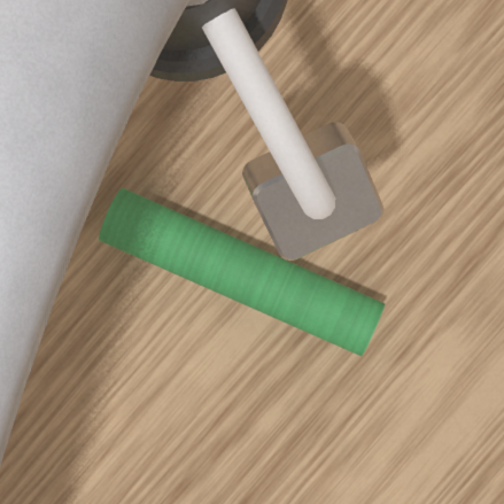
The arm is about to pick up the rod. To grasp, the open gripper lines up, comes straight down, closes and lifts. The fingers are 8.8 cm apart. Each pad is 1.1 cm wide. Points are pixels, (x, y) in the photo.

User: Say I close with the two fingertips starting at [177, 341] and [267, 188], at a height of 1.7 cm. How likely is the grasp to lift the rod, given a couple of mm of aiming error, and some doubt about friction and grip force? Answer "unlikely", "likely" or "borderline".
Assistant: borderline
